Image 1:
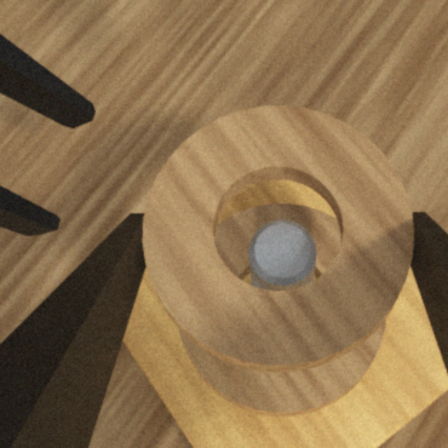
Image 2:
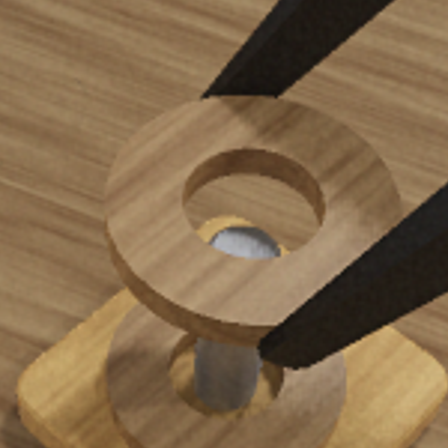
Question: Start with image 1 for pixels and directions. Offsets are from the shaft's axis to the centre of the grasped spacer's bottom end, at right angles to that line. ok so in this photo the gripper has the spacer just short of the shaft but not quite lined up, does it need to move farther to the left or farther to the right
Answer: farther to the right
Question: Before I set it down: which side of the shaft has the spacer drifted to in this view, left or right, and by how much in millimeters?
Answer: Left, 0.9 millimeters
